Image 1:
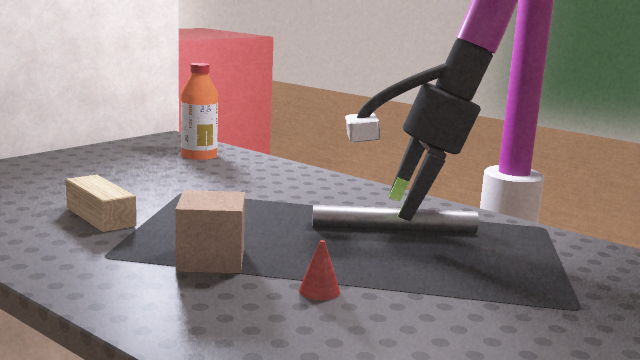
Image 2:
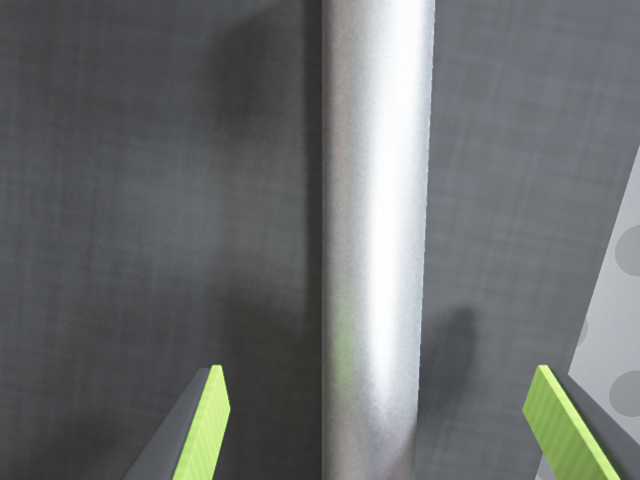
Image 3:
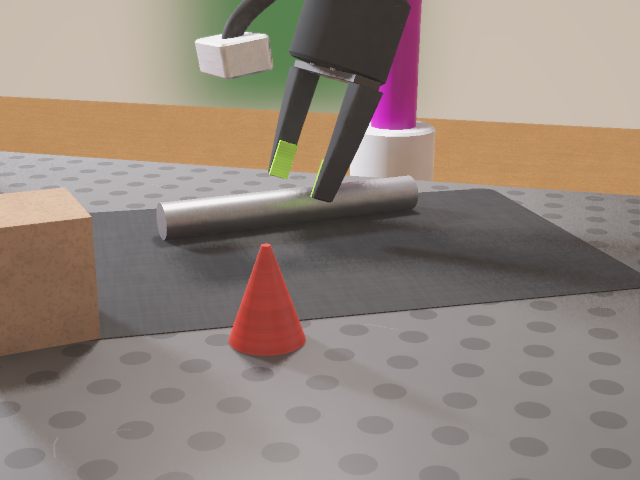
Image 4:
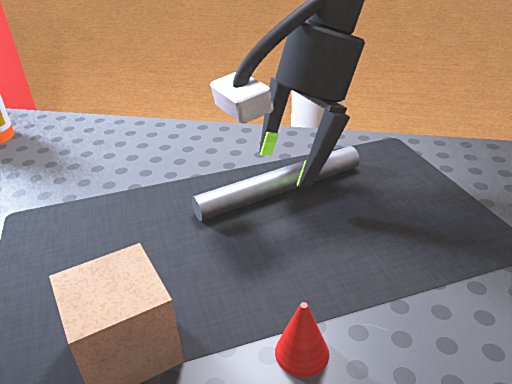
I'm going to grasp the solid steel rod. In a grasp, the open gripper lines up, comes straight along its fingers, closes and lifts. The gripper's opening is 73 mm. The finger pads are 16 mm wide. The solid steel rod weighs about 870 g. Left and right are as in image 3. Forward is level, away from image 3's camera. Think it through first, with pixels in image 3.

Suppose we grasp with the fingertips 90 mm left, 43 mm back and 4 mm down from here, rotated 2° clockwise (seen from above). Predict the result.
Open fingertips: [155, 195] and [181, 221]
Their height above the table: 23 mm
Way in: clear.
The fingers overlap it by 6 mm from their tips.
They meet a corner or a slope.
That's too steep for friction to hold.
Answer: It slips out of the fingers as they lift.
